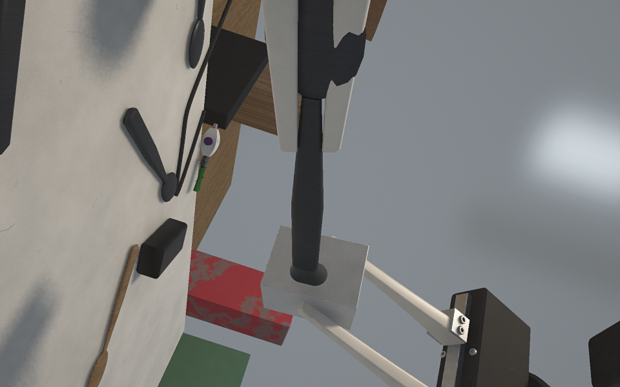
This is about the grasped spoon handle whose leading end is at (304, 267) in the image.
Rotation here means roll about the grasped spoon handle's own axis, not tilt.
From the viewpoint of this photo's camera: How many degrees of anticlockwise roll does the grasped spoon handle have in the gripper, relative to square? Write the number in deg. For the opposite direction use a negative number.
-15
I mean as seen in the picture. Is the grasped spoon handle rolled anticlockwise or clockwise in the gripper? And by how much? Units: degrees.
15 degrees clockwise
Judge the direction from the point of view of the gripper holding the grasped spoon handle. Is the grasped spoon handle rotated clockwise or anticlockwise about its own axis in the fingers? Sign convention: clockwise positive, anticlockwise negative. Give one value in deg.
+15
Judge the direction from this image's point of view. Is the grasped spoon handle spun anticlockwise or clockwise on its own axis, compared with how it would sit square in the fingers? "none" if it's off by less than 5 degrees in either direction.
clockwise
